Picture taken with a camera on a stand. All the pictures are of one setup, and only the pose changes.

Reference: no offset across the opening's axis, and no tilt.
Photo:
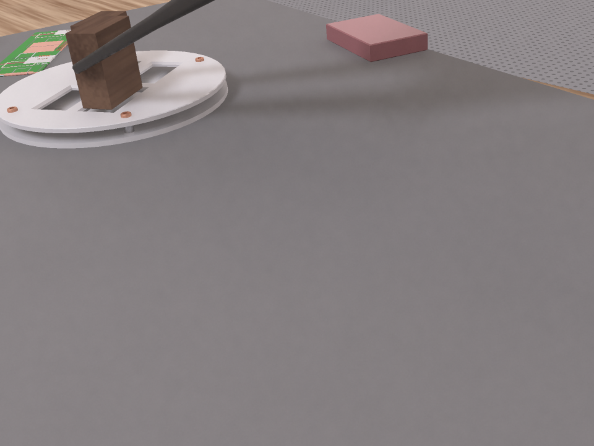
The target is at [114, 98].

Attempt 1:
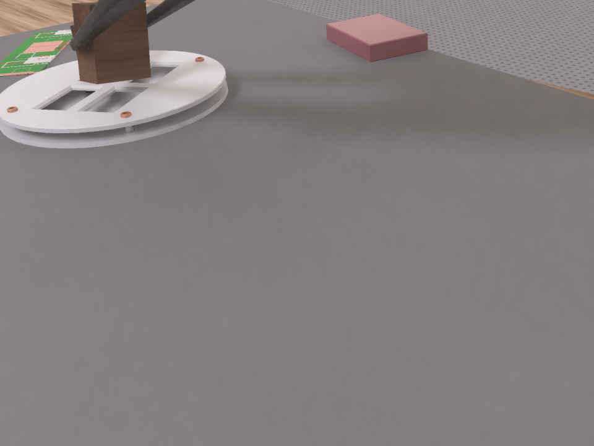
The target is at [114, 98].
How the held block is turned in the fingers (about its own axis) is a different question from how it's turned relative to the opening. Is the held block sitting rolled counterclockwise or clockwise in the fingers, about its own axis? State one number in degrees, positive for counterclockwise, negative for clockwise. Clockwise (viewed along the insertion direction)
0

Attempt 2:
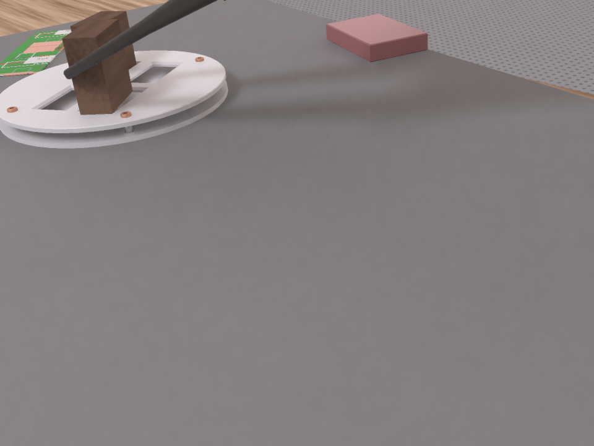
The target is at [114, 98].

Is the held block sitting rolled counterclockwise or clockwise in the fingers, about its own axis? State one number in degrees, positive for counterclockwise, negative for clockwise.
12

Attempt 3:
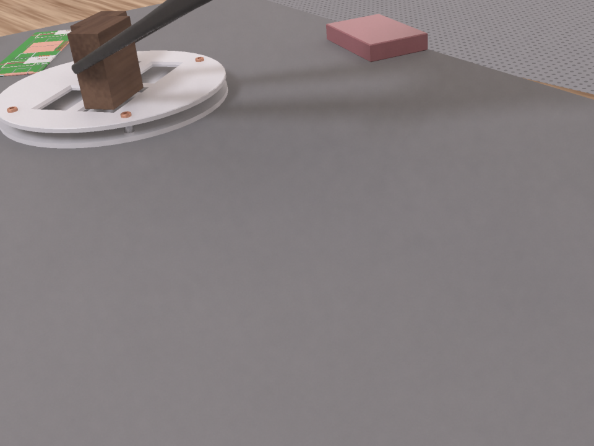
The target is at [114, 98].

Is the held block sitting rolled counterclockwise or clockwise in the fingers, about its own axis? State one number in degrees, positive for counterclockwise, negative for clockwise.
5

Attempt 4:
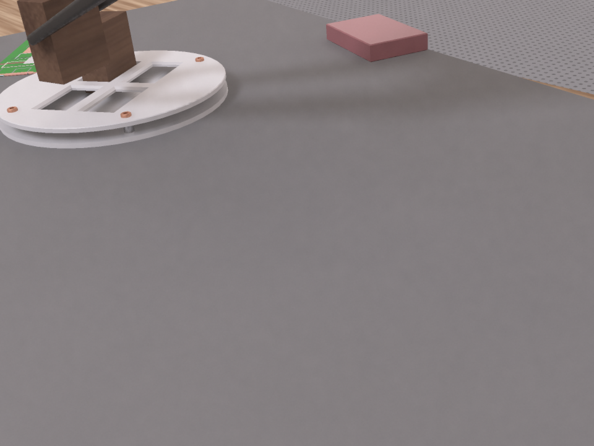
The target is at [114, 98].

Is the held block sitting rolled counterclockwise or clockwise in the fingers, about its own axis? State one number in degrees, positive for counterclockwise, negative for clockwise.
-13

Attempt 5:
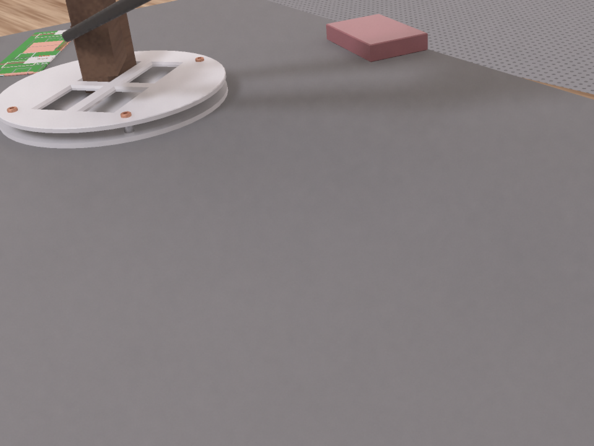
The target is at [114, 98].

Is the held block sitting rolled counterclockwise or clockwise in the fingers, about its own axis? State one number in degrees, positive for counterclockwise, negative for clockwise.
21

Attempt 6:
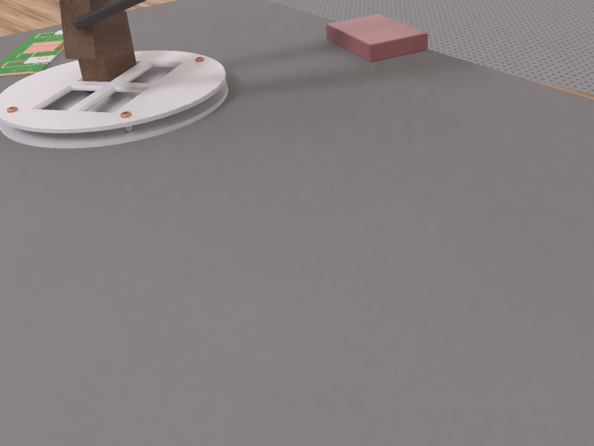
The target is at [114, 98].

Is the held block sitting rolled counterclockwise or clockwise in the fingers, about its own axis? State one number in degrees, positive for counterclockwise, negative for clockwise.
-21

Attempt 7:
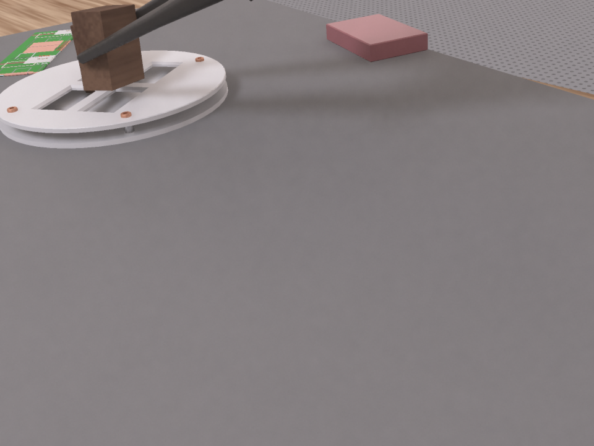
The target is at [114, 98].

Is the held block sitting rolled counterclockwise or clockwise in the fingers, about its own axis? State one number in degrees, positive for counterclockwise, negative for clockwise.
0
